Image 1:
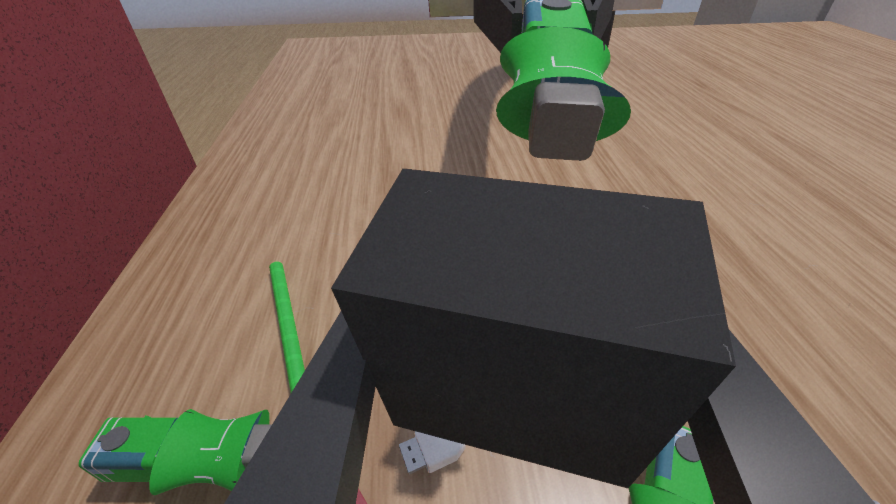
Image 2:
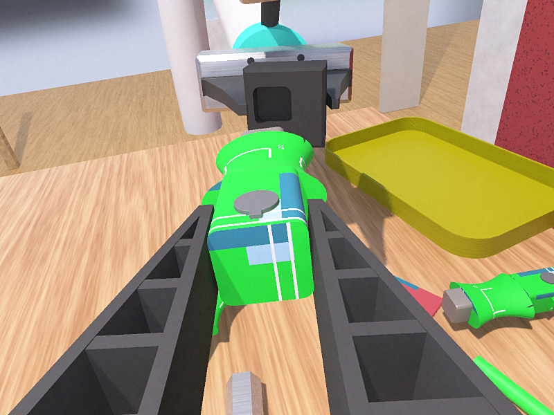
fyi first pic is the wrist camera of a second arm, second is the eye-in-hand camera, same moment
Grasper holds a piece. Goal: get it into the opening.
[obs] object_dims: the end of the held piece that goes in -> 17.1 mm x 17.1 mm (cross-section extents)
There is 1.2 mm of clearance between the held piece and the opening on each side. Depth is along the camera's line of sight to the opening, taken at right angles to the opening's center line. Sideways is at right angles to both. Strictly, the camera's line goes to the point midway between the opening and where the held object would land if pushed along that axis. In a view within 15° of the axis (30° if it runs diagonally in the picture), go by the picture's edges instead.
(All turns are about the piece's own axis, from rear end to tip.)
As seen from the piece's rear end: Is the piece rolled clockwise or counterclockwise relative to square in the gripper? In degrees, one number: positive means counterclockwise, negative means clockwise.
4

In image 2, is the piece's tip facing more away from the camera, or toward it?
Away

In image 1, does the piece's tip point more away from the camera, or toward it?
Toward
